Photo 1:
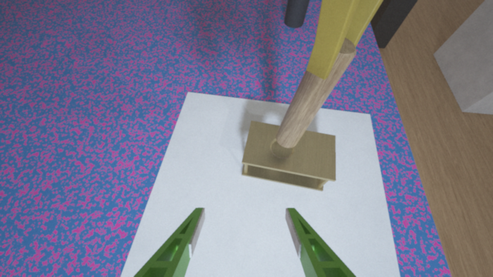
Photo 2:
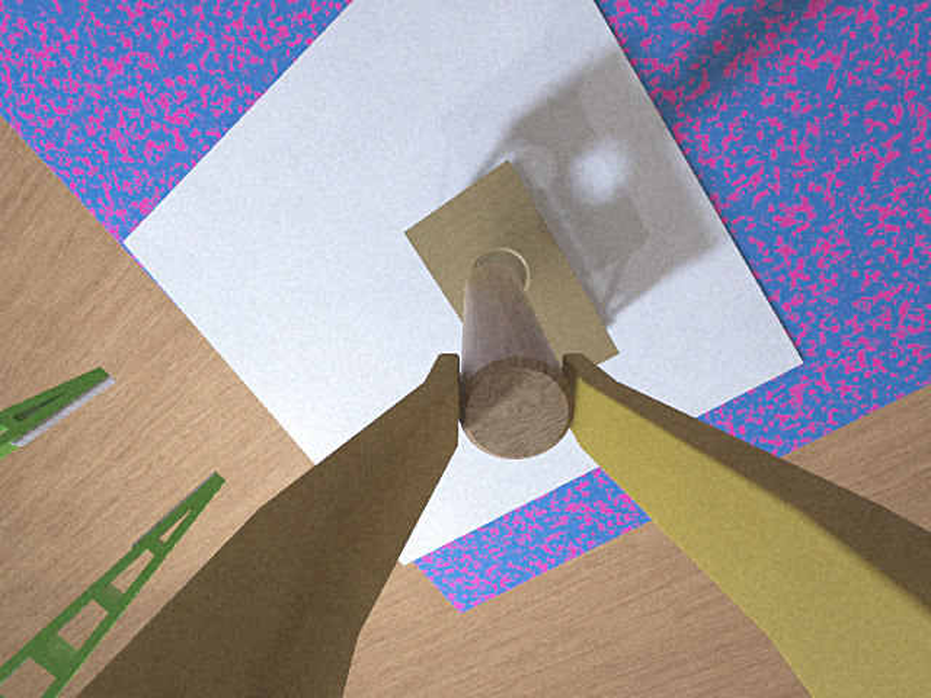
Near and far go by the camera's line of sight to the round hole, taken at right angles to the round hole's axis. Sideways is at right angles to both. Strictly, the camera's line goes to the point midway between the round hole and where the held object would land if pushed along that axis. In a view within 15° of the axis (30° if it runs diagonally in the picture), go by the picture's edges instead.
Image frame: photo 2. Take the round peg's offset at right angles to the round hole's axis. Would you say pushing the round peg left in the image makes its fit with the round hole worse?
Yes
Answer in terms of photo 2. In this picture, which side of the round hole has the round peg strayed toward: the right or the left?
It has strayed toward the left.
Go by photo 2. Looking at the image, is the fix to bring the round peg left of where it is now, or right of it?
The fix is to bring it right.
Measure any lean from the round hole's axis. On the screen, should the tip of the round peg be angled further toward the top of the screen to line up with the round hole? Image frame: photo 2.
No
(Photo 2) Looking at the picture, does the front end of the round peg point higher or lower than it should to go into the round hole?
higher
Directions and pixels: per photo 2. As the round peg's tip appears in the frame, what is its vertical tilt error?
Tip tilted up
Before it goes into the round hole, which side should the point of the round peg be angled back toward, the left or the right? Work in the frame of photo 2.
It should be angled back toward the right.
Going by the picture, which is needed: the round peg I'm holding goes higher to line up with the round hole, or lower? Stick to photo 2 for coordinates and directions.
higher
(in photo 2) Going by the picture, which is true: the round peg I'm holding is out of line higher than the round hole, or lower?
lower
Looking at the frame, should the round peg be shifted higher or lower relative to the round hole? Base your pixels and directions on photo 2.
Higher
